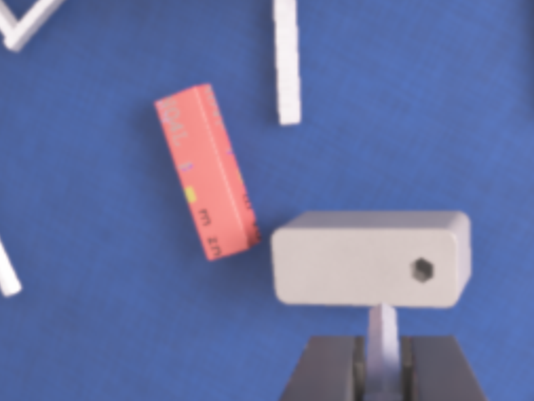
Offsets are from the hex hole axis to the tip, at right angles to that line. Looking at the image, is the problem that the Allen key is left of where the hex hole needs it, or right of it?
It's left of it.

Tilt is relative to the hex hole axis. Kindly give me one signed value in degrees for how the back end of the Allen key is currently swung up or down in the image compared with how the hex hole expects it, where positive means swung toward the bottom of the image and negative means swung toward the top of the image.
-7°

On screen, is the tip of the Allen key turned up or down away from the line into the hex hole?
down

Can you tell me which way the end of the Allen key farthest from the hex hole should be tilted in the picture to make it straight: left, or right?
Left

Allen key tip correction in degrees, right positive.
13

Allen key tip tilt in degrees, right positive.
-13
